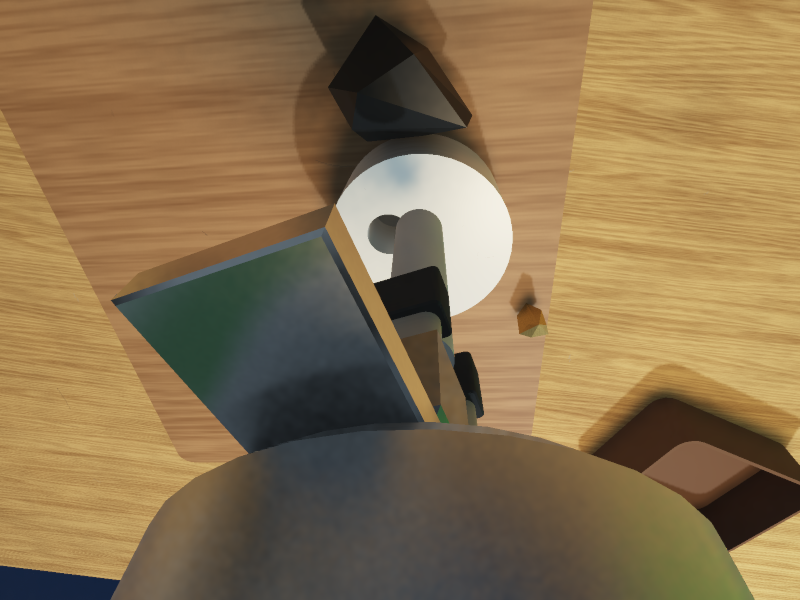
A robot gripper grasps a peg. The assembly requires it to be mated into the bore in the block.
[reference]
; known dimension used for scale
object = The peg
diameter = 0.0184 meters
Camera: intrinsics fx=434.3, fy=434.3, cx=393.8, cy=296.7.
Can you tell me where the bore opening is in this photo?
(388, 234)

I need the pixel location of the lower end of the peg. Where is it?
(419, 230)

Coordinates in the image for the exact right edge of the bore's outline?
(410, 237)

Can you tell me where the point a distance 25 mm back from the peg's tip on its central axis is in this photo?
(418, 262)

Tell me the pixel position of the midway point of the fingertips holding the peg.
(422, 334)

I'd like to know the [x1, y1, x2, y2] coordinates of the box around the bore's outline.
[367, 214, 410, 254]

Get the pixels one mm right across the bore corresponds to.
2.1

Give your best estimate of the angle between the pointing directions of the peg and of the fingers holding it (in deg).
0 deg

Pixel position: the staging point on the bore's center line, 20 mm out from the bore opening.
(385, 253)

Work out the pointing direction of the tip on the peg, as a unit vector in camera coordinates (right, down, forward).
[0.05, -0.57, 0.82]

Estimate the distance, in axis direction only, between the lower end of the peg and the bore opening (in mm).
33 mm

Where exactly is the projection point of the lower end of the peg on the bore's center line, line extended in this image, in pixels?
(382, 267)

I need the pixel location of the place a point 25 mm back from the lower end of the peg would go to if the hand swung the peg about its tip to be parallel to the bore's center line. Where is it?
(417, 260)

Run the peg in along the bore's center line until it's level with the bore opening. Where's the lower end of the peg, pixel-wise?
(420, 201)

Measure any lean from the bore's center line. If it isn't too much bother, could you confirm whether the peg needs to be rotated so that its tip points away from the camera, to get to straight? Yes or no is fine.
Yes

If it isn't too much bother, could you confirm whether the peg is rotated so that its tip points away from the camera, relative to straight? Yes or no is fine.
No

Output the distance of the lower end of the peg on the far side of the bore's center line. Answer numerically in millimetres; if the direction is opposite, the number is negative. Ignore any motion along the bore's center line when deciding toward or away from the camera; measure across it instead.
-18

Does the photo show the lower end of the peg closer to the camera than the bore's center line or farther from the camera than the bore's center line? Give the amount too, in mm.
Closer, 18 mm

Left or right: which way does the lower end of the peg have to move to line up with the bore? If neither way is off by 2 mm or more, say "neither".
Left

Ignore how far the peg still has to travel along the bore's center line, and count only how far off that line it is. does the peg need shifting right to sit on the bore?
no
